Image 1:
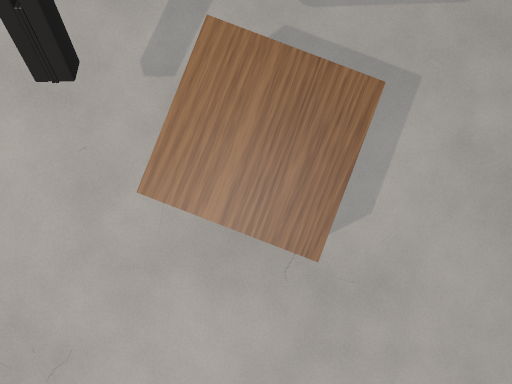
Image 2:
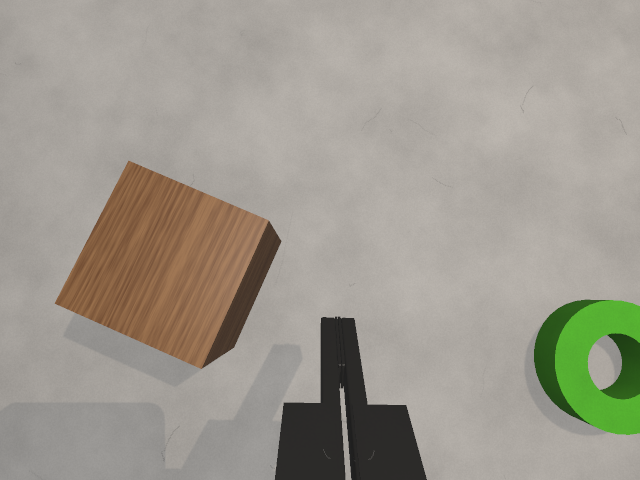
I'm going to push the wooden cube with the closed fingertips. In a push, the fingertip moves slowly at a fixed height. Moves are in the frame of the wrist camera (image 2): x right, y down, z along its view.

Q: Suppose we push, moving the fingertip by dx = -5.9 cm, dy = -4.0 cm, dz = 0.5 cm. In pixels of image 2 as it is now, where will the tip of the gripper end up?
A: [197, 231]

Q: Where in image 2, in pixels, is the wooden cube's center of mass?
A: [188, 266]

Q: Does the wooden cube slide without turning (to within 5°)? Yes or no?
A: No
